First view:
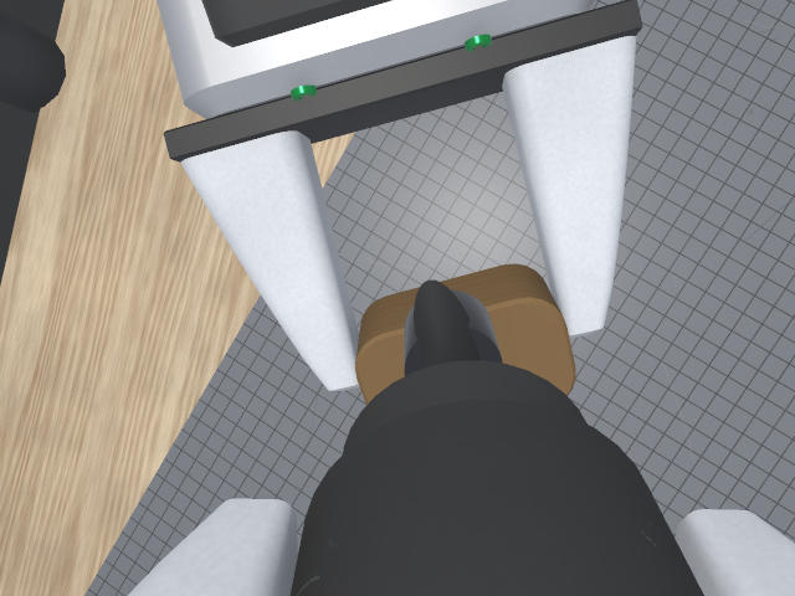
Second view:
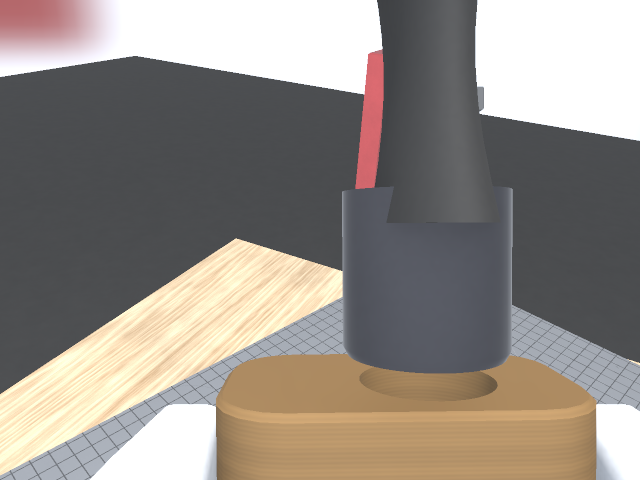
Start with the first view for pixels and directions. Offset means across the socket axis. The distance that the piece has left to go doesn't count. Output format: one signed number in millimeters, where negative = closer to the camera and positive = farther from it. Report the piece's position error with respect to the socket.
-13.1

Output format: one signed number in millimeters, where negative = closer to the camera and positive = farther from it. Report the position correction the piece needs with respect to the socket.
13.1
